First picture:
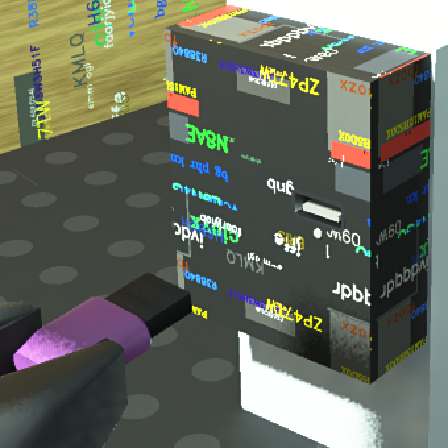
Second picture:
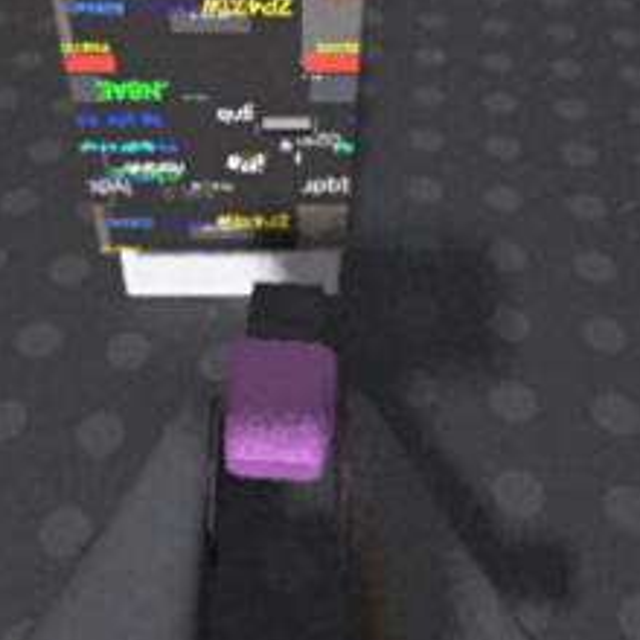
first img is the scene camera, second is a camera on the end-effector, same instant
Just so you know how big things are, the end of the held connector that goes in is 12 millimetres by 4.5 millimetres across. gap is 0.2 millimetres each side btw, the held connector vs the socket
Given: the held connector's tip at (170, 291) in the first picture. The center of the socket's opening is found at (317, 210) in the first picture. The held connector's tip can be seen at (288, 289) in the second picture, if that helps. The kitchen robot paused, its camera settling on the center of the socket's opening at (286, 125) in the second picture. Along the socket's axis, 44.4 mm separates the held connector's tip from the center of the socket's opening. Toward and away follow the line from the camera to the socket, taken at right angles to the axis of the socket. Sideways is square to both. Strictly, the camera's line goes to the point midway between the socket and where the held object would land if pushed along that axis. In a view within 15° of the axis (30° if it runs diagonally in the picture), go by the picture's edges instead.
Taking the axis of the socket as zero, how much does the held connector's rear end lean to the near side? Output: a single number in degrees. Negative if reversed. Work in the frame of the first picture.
-7
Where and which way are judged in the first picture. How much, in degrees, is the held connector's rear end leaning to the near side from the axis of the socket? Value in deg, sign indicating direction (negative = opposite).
-7
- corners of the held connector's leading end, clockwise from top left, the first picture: (147, 271), (190, 291), (193, 311), (150, 290)
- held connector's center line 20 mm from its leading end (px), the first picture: (87, 343)
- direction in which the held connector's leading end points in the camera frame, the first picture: [0.64, -0.38, 0.67]
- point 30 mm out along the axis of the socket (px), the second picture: (287, 230)
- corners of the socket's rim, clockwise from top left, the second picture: (255, 115), (317, 115), (316, 134), (255, 134)
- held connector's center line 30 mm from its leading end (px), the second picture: (274, 462)
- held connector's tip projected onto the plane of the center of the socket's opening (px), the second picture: (286, 122)
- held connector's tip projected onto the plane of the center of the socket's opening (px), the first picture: (317, 207)
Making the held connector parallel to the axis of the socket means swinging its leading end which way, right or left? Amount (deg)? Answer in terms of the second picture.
left, 4 degrees
